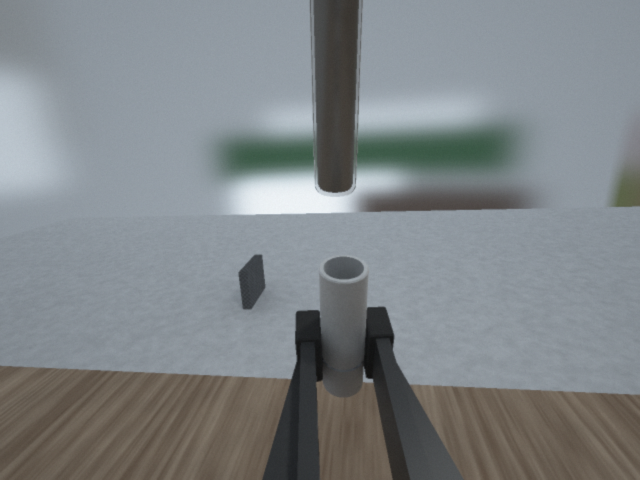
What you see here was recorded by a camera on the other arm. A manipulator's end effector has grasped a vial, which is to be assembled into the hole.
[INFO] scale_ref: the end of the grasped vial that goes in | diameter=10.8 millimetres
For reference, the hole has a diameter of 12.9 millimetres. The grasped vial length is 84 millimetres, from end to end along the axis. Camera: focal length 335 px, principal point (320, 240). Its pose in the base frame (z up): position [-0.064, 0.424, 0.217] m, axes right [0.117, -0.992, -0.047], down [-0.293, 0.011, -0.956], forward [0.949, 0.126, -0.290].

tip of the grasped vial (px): (335, 189)
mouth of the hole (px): (343, 267)
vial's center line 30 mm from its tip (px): (335, 59)
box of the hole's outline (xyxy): [323, 256, 364, 279]
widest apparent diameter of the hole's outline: 41 px
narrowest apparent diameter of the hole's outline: 23 px
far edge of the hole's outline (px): (343, 256)
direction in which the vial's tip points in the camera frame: [0.02, 0.86, 0.51]
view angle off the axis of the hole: 56°
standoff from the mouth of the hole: 28.4 mm
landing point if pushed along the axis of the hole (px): (335, 277)

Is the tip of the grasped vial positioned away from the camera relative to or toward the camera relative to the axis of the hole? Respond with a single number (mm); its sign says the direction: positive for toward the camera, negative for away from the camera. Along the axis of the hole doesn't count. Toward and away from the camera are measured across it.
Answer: 5.5

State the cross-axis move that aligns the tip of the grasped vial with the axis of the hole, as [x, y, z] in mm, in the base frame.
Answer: [5.5, -2.2, 1.1]

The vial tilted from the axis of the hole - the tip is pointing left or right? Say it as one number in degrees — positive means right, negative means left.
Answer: -1

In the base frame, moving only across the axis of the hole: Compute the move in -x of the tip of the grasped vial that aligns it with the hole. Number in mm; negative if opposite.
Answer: -5.5

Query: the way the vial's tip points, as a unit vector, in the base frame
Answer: [0.23, 0.05, -0.97]
